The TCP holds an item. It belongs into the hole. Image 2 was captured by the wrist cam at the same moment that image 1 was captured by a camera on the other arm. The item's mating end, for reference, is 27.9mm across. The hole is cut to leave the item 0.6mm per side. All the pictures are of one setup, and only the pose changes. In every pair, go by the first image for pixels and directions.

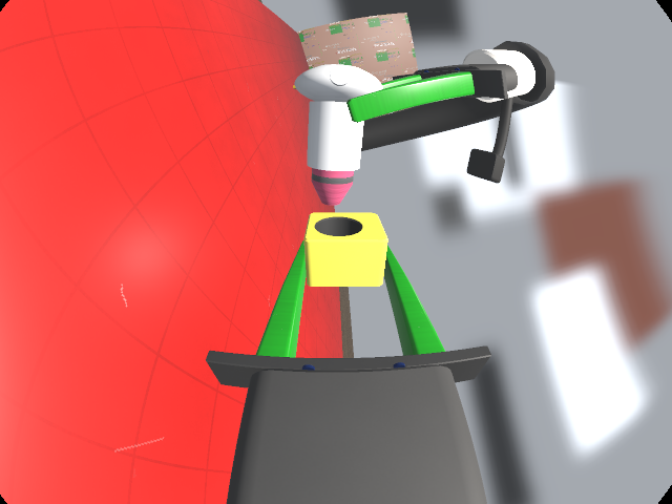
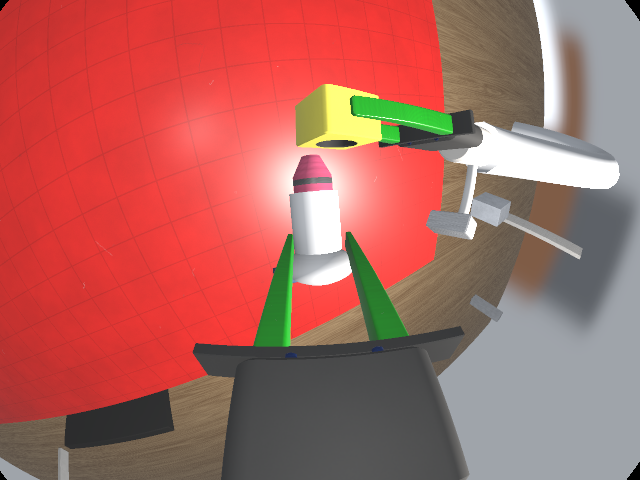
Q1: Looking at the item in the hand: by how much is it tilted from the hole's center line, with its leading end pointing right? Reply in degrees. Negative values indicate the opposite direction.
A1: -3.6
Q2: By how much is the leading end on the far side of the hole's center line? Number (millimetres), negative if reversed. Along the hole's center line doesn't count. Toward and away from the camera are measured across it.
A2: 19
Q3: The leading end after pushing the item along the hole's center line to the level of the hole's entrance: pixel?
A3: (330, 214)

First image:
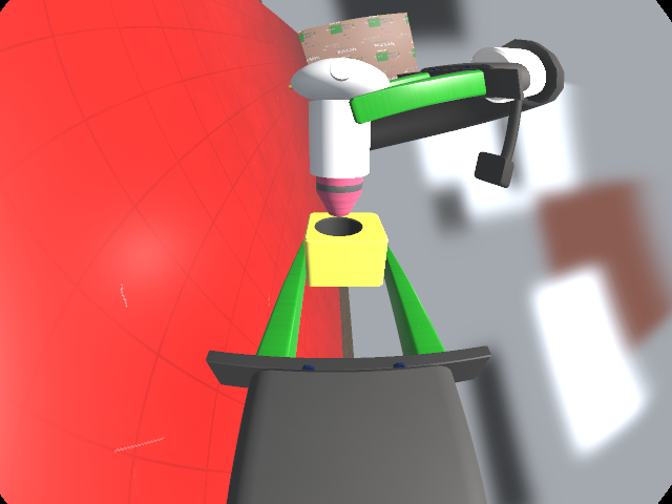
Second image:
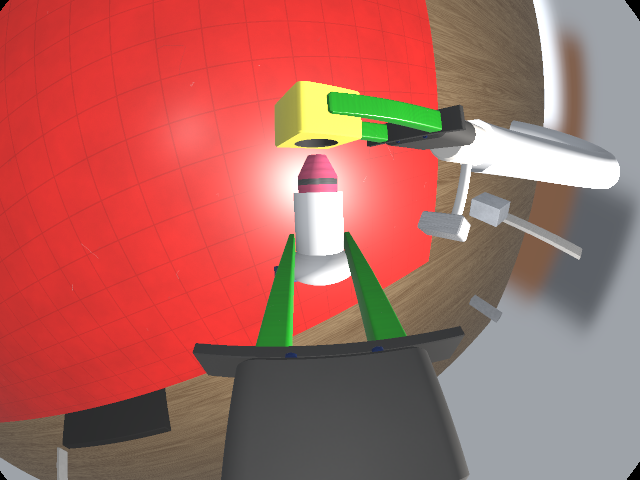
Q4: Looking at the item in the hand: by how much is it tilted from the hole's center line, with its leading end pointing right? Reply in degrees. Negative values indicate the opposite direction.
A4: 0.0
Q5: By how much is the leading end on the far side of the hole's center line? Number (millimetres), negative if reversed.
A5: 0
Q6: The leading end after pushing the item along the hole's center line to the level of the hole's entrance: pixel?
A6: (338, 225)

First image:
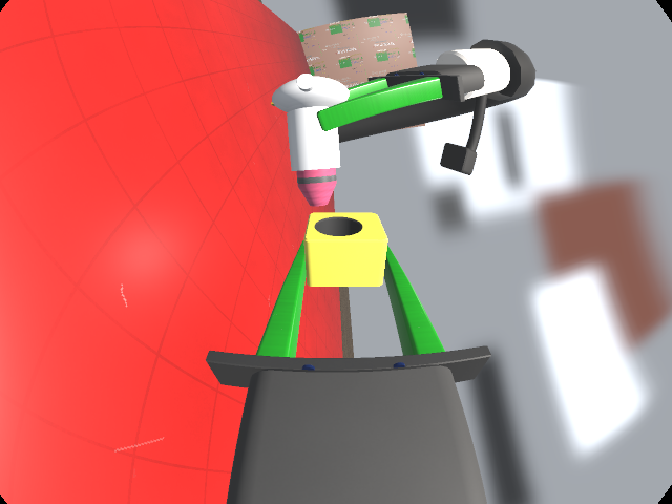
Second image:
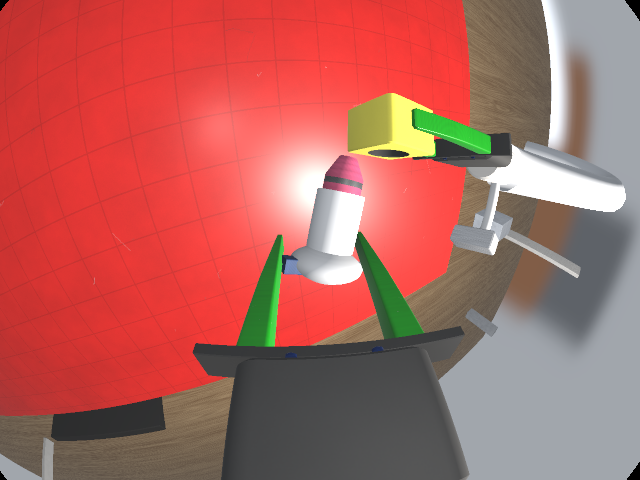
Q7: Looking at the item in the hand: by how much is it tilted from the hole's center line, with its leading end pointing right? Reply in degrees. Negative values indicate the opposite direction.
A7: 3.7
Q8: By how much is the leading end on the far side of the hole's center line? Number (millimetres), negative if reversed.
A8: 27
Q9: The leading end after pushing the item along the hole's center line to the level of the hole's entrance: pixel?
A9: (318, 211)
